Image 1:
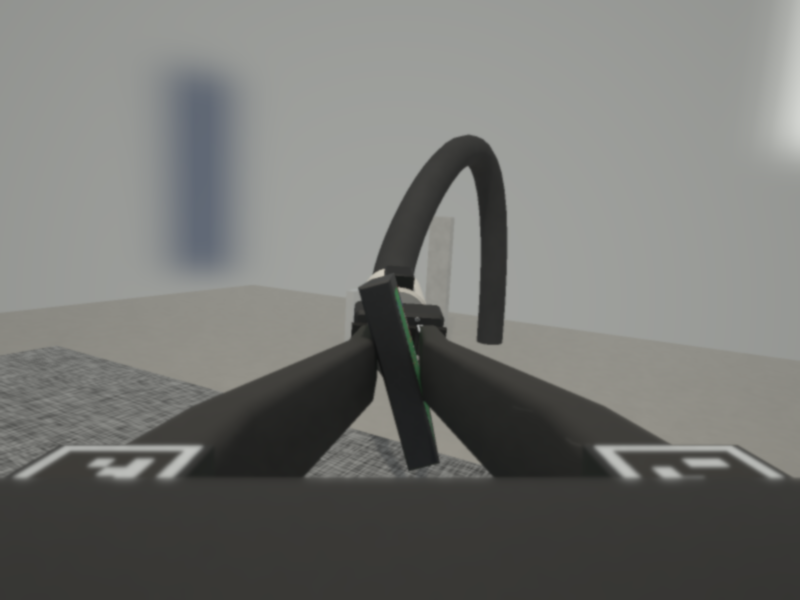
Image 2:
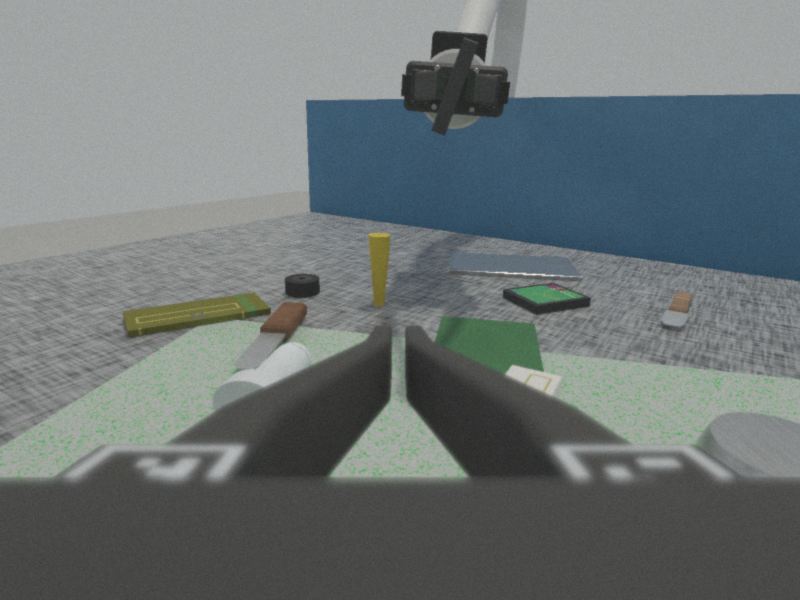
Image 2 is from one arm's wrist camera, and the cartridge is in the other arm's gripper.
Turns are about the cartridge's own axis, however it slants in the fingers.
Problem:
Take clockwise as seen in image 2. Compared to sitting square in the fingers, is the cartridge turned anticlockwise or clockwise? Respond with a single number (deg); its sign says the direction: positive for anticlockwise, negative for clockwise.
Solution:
-15

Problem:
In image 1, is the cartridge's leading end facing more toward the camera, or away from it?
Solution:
away
